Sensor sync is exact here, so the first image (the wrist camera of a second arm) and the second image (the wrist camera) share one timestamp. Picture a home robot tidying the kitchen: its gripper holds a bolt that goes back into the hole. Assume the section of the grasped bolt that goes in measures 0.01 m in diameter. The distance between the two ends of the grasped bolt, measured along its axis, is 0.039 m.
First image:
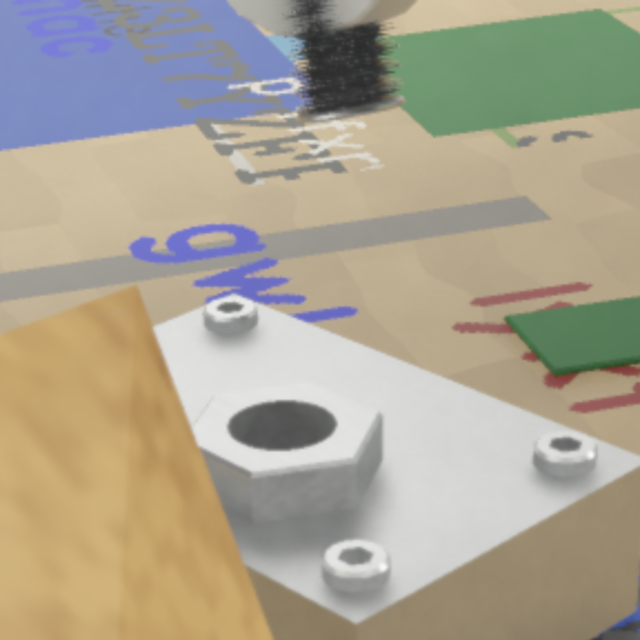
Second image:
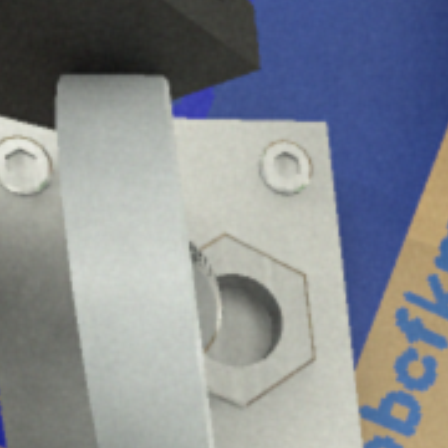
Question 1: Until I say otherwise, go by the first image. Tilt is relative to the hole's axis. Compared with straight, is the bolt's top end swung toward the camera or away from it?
The top end is swung away from the camera.
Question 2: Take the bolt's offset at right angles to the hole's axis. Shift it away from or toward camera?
Toward
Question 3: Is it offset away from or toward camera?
Away
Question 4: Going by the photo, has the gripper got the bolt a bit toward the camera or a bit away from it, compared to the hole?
A bit away from the camera, 6.3 mm.
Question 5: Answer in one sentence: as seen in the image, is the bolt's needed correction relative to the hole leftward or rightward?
Its needed correction is leftward.
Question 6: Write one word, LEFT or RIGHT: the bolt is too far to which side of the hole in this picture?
RIGHT
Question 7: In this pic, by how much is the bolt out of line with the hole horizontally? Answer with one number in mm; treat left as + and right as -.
-6.7 mm
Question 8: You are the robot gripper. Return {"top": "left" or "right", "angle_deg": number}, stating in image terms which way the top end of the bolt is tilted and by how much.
{"top": "left", "angle_deg": 8}
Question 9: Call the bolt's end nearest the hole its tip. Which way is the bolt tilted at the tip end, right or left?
Right
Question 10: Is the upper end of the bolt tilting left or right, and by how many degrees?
Left, 8 degrees
